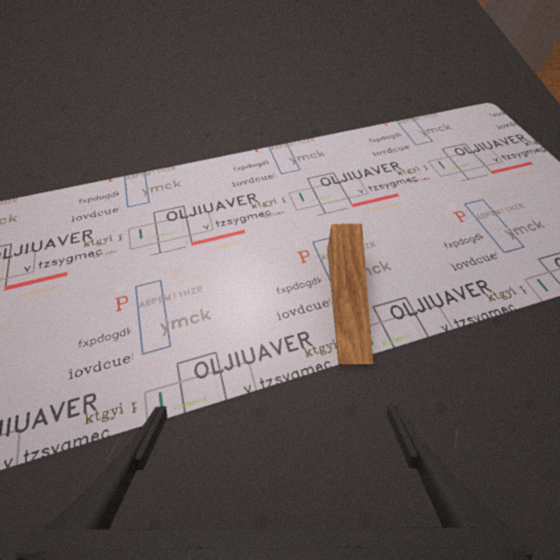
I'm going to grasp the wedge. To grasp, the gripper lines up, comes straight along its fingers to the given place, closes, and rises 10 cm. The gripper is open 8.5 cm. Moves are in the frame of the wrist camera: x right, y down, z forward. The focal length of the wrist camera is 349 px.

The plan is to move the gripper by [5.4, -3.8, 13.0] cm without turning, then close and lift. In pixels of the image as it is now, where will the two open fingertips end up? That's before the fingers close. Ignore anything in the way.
[293, 296] and [405, 295]

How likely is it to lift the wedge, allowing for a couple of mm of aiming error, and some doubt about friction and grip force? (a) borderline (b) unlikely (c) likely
c
